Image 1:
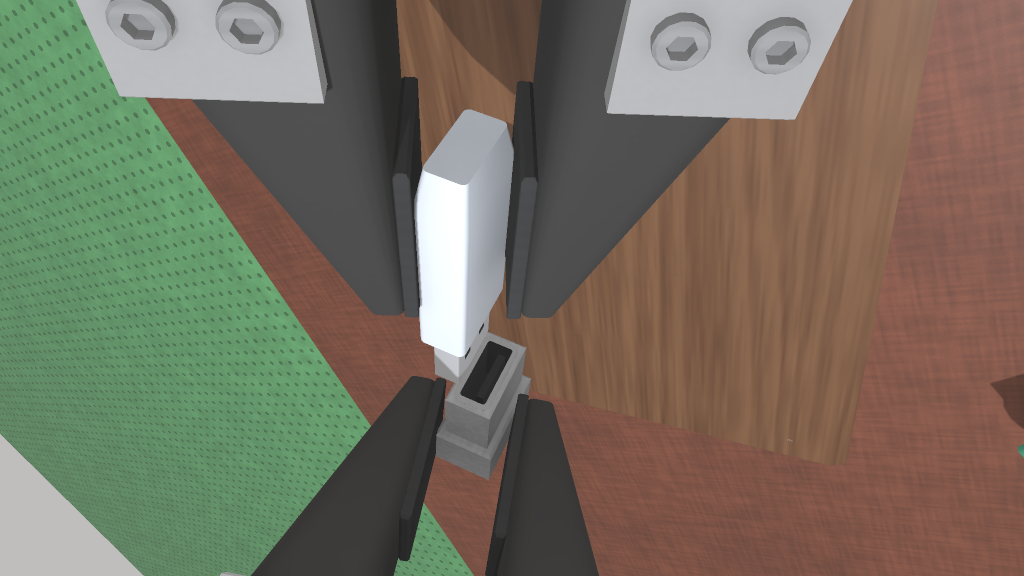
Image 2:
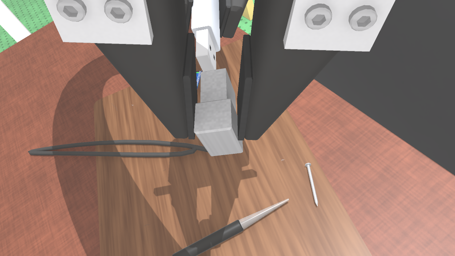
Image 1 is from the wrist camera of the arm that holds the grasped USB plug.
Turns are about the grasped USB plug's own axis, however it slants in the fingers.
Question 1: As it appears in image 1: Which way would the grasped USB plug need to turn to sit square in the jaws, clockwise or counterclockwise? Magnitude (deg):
counterclockwise, 25 degrees

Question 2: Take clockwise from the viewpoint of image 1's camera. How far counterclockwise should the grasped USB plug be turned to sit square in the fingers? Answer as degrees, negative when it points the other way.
25
